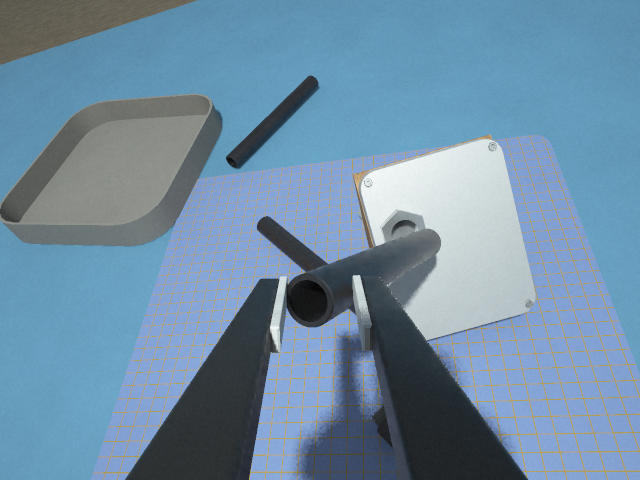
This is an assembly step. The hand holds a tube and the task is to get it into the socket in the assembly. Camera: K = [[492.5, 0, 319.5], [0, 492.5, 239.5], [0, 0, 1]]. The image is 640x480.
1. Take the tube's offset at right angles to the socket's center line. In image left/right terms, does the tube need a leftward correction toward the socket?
Yes
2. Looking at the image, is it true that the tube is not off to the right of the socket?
No
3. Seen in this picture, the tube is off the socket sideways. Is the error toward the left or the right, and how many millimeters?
Toward the right, 6.1 mm
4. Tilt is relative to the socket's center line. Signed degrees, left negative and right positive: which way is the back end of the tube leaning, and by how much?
-26°
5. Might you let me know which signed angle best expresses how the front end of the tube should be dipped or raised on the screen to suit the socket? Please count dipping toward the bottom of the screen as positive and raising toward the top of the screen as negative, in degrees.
-2°
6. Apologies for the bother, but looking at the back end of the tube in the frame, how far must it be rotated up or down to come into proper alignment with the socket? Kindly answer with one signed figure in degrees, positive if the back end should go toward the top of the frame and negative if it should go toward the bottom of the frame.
-2°
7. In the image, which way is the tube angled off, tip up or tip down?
Tip down
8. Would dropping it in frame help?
No
